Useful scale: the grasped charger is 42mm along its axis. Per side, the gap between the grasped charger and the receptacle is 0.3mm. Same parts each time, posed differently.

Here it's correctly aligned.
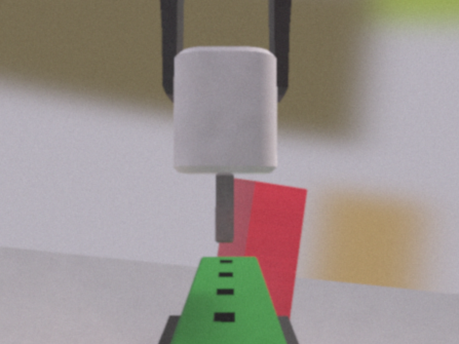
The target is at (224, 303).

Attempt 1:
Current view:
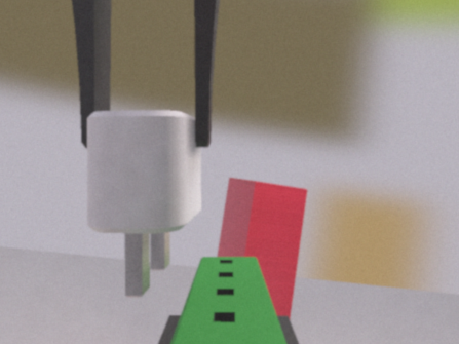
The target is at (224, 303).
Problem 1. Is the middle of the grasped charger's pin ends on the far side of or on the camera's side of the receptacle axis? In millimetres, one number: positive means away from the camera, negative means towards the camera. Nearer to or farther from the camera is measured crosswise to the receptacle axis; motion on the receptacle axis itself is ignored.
9
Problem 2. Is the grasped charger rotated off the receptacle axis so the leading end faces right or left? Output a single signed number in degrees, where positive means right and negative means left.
1.0
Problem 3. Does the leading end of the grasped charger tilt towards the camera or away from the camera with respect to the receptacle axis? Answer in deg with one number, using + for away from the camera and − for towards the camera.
4.0
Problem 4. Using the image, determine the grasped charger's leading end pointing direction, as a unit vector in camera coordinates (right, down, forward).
[0.01, 1.00, -0.03]
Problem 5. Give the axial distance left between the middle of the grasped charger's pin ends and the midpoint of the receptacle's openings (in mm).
4

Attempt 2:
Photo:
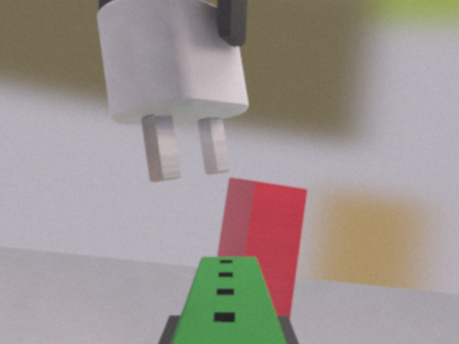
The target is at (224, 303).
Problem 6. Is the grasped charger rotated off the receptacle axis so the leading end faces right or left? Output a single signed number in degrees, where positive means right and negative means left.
9.3
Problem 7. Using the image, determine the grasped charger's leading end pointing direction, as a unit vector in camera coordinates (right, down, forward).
[0.16, 0.98, -0.10]
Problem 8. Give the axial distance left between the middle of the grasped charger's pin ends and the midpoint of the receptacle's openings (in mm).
30

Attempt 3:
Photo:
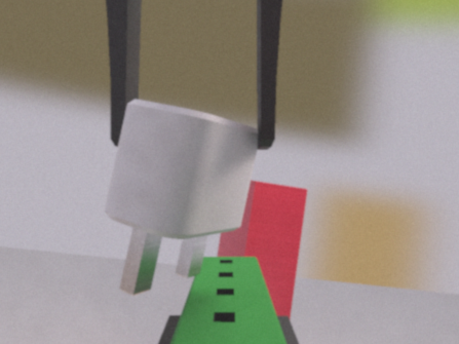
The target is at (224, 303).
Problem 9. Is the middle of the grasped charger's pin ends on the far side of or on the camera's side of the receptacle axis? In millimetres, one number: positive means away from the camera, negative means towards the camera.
3
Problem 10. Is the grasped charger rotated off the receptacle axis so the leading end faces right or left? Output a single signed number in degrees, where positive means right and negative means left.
-11.6
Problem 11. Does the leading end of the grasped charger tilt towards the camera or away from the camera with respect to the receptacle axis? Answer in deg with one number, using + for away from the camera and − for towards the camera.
5.8
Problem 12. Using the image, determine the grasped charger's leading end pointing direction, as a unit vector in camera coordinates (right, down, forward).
[-0.21, 0.98, -0.02]
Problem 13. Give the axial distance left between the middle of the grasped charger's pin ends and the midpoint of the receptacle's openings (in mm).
4
